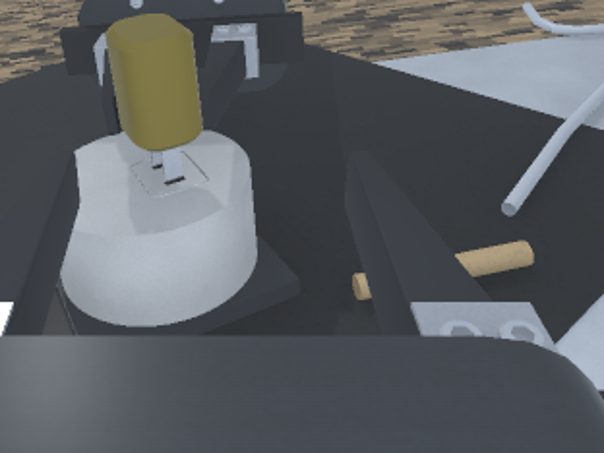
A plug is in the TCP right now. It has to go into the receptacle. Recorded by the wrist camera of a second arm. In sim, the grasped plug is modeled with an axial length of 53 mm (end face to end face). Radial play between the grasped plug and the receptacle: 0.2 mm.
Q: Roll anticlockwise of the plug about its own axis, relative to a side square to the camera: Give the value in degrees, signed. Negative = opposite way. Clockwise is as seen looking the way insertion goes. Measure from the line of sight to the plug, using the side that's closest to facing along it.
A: 17

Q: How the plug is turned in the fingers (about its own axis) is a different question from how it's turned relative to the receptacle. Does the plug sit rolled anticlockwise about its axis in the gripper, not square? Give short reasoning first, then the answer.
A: Across its tip, its midline runs from (159, 172) to (175, 167)
Square in the fingers, that would run from (158, 170) to (176, 169)
So it's rolled about 29° anticlockwise
Answer: yes

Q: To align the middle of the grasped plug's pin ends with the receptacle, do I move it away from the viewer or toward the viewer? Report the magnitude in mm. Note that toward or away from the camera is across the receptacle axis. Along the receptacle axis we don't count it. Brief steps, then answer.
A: Tip at (167, 169), receptacle at (168, 172)
Gap along the axis ≈ 5.8 mm
Pushed straight in, it lands at (169, 183)
Its miss has a component of 11.0 px toward the viewer
Scale that way ≈ 1.44 px/mm
Offset = 11.0 / 1.44 = 7.6 mm
Answer: away, 7.6 mm

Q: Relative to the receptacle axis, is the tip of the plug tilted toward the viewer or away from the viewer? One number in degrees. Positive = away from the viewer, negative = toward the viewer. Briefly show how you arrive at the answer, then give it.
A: If it were straight, the plug would be seen about 60° from end-on
It's seen about 60° from end-on
Its tail end leans 60 - 60 = 0°
Answer: 0
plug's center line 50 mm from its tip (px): (147, 34)
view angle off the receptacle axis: 60°
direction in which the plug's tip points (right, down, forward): [0.10, 0.89, 0.44]
